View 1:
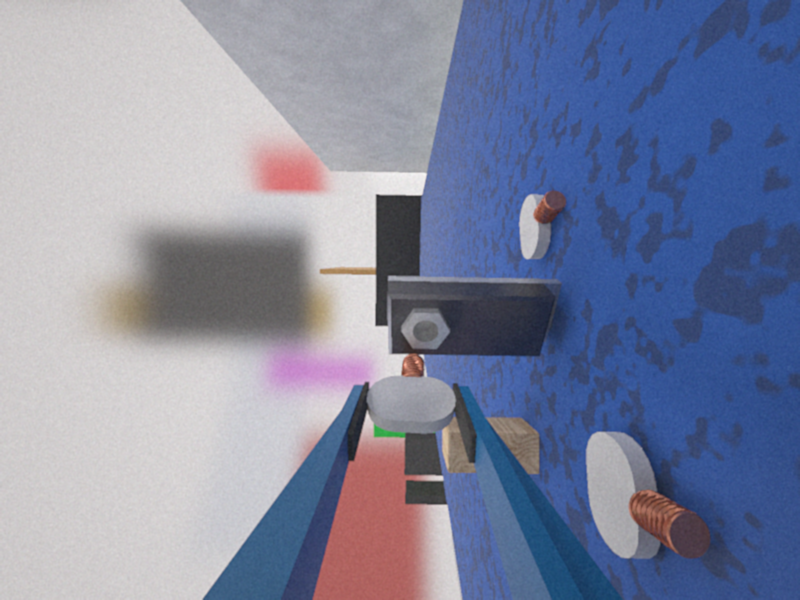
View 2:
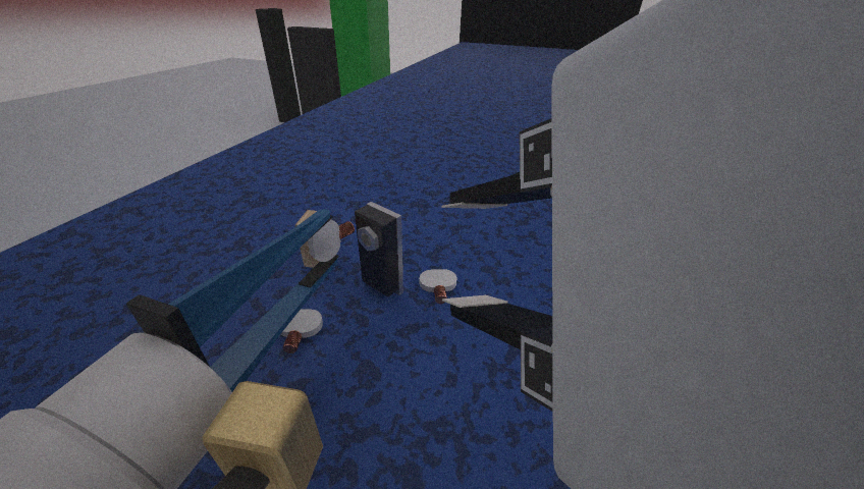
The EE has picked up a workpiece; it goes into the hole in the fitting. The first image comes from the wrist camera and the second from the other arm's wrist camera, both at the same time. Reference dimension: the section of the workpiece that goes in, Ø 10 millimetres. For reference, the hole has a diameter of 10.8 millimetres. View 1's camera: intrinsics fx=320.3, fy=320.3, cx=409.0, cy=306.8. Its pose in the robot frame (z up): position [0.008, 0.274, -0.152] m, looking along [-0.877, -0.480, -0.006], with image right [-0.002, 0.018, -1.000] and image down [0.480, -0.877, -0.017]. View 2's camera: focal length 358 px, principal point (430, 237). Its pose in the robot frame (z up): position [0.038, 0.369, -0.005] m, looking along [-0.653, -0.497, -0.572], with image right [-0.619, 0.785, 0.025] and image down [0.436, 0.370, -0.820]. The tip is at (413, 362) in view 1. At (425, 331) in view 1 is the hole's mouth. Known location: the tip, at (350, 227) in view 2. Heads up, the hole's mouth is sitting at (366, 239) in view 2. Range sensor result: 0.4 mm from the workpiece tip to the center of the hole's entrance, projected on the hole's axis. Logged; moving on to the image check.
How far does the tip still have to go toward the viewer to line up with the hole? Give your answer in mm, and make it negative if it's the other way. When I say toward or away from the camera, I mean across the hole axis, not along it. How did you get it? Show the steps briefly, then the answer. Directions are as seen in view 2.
View 2: tip at (350, 227), hole at (366, 239)
View 1: tip at (413, 362), hole at (425, 331)
Let g be the gap along the axis, d the offset away from view 2's camera, and s the offset downward in view 2
s ≈ -14.0 mm
In view 2 it looks 4.8 mm out along the axis: 0.85 g + 0.53 d + 0.02 s = 4.8
In view 1 it looks -6.4 mm across the axis (right is positive): 0.57 d + 0.82 s = -6.4
Solving: g = 0.4 mm, d = 8.9 mm
So: +8.9
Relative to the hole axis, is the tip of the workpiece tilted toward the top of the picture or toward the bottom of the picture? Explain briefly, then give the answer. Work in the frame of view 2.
Tip at (350, 227)
30 mm back along its center line: (317, 243)
If it were straight, that would be at (317, 245)
The difference has a component of 1.6 px toward the top of the picture
At about 1.45 px/mm, that's 1.6 / 1.45 = 1.1 mm
Its back end leans asin(1.1 / 30) = 2° that way, so its tip points toward the bottom of the picture
So: down
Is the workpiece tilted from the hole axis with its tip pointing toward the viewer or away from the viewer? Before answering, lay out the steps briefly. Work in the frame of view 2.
Tip at (350, 227)
30 mm back along its center line: (317, 243)
If it were straight, that would be at (317, 245)
The difference has a component of 0.6 px toward the viewer
At about 0.64 px/mm, that's 0.6 / 0.64 = 0.9 mm
Its back end leans asin(0.9 / 30) = 2° that way, so its tip points away from the viewer
So: away
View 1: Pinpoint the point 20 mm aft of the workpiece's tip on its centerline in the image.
(411, 395)
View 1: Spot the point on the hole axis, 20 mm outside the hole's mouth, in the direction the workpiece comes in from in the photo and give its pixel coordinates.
(427, 361)
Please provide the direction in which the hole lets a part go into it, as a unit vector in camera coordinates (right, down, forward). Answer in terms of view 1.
[0.00, -0.48, 0.88]
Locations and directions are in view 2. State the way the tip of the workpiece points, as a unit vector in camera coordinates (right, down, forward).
[0.62, -0.40, 0.68]
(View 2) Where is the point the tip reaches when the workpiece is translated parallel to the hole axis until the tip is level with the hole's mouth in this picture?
(350, 226)
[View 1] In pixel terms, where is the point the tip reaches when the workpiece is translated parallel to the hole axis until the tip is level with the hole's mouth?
(413, 361)
